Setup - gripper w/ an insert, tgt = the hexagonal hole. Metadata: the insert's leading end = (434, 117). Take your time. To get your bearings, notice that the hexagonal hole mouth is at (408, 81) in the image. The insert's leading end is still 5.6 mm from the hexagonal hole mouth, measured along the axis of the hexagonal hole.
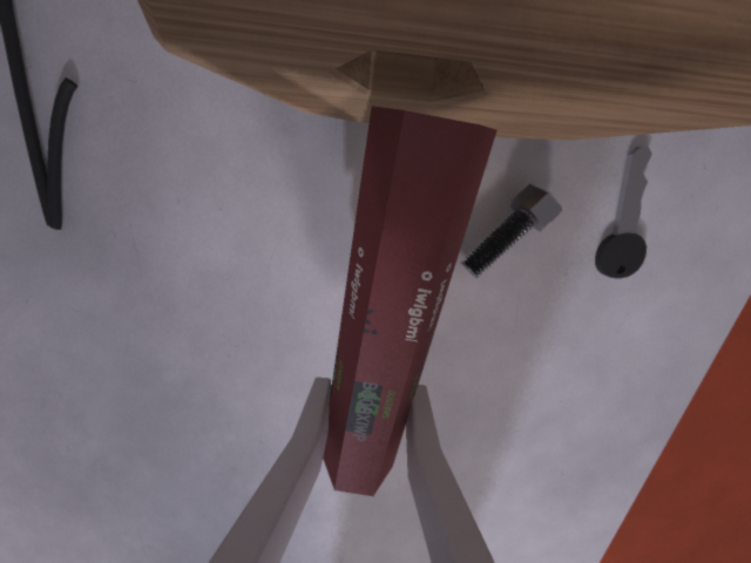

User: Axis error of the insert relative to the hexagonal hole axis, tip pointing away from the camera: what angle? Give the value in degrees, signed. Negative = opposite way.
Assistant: -9.5

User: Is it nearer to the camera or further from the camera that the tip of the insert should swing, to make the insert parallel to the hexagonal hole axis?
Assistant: further

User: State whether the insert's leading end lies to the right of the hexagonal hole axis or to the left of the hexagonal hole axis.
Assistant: right

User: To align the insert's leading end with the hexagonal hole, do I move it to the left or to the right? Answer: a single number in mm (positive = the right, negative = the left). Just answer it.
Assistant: -6

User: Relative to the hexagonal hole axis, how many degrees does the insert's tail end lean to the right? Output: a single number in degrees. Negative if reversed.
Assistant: -6.0

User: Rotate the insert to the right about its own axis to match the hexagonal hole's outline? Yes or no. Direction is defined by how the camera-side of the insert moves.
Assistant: yes

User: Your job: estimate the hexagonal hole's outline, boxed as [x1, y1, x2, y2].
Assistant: [337, 53, 478, 100]

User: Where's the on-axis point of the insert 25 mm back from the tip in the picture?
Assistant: (407, 238)

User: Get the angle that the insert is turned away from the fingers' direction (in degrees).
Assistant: 85.3

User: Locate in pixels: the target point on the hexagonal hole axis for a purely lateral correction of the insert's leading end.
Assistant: (404, 114)

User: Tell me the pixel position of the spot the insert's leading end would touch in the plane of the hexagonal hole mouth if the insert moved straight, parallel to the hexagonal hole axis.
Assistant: (438, 85)

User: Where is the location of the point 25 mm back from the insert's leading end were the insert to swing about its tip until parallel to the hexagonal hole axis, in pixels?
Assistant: (419, 244)
